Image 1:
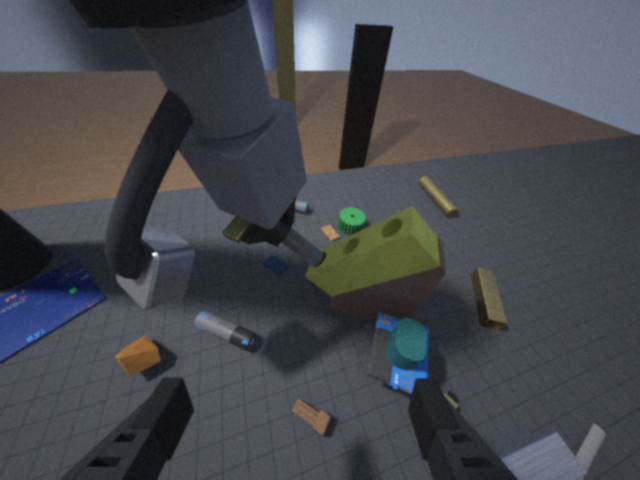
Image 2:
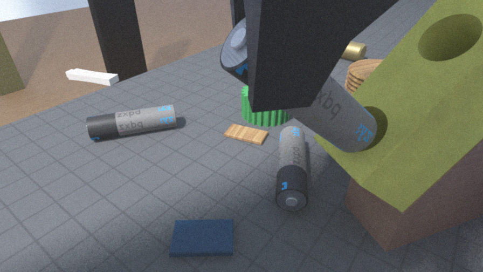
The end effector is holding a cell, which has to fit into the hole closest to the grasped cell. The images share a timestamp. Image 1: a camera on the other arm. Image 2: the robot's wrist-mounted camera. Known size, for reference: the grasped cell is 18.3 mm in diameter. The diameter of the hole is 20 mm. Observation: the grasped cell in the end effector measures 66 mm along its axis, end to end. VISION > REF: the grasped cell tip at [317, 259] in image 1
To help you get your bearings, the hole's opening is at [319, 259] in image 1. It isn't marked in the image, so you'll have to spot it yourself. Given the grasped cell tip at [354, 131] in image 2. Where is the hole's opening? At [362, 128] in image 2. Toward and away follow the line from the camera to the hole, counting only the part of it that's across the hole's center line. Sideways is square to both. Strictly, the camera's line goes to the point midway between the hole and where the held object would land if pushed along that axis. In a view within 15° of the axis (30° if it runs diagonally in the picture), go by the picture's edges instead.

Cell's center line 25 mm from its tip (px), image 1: [300, 245]
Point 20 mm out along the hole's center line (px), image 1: [306, 248]
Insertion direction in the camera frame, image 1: [0.69, 0.62, 0.38]
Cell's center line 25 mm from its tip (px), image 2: [321, 104]
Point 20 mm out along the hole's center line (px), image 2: [335, 105]
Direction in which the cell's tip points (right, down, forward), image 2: [0.70, 0.37, 0.61]
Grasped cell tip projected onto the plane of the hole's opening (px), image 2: [355, 132]
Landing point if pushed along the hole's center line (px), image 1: [318, 259]

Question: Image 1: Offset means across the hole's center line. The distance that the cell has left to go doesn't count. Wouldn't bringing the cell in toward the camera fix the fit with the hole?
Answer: Yes

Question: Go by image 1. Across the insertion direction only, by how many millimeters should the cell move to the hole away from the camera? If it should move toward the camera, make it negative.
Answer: -2.7 mm

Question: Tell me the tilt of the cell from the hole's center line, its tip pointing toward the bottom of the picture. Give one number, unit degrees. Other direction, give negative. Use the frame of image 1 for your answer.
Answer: -2

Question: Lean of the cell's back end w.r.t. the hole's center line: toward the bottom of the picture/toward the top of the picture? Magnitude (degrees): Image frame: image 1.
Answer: 2 degrees down

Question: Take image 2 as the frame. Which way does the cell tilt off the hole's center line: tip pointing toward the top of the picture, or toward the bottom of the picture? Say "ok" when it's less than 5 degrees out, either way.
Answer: ok
